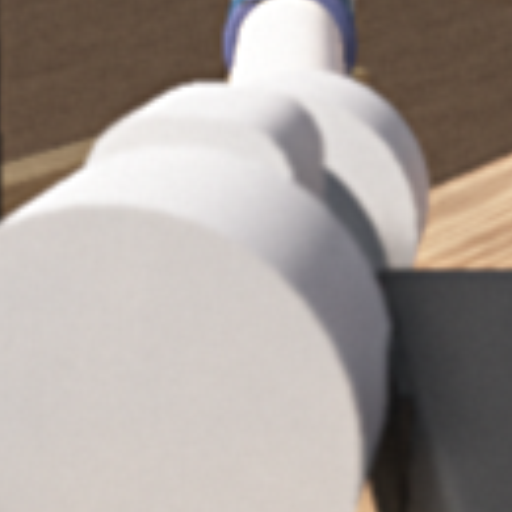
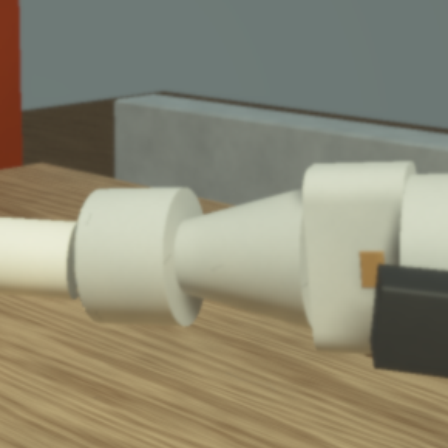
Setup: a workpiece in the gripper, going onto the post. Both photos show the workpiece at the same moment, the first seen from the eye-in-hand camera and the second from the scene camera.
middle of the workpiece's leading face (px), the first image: (303, 194)
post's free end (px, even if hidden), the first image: (284, 189)
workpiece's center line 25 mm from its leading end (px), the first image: (255, 257)
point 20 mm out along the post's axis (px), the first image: (282, 261)
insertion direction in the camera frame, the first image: [0.08, -0.24, 0.97]
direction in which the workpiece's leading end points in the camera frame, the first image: [0.22, -0.14, 0.96]
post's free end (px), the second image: (76, 260)
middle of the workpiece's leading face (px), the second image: (100, 255)
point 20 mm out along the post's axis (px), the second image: (197, 269)
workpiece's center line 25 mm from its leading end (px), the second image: (247, 257)
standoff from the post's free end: 3.6 mm
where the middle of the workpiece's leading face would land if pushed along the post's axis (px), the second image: (79, 254)
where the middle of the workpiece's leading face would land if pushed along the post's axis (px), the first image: (303, 182)
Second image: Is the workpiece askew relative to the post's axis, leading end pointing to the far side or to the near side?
far side
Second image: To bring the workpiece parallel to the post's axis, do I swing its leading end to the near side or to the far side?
near side
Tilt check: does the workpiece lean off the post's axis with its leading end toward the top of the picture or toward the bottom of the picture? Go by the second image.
down
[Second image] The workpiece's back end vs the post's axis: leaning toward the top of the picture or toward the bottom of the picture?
up
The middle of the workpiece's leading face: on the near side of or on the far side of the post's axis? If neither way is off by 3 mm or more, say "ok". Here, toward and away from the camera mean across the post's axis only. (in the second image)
ok
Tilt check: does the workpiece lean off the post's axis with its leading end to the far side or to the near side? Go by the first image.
far side
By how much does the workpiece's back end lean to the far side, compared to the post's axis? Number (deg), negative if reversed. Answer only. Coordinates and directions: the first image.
-6
